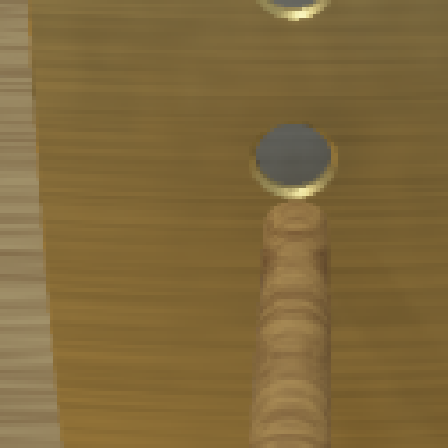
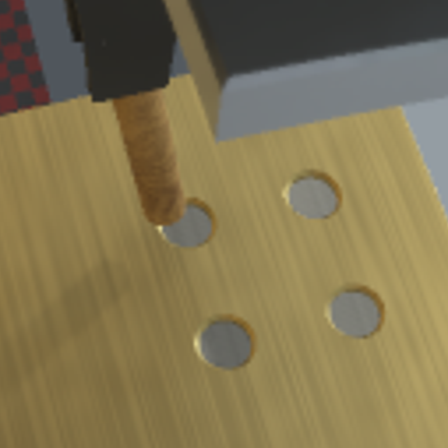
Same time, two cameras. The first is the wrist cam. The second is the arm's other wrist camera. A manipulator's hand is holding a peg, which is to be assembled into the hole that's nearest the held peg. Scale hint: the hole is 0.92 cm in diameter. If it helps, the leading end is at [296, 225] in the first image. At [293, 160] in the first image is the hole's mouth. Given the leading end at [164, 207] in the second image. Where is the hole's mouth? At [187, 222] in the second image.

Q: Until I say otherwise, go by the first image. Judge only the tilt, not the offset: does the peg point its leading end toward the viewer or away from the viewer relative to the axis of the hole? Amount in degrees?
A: 8° toward
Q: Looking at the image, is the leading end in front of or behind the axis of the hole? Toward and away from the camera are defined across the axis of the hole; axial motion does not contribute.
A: behind
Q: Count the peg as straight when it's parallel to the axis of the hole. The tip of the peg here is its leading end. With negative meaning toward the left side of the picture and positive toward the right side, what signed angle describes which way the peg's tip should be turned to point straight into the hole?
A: -2°
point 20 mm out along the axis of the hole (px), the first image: [294, 240]
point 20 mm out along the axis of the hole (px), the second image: [193, 166]
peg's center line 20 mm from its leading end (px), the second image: [150, 148]
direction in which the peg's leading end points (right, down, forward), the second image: [0.12, 0.25, 0.96]
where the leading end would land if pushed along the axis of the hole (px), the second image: [162, 229]
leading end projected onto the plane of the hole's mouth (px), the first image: [295, 192]
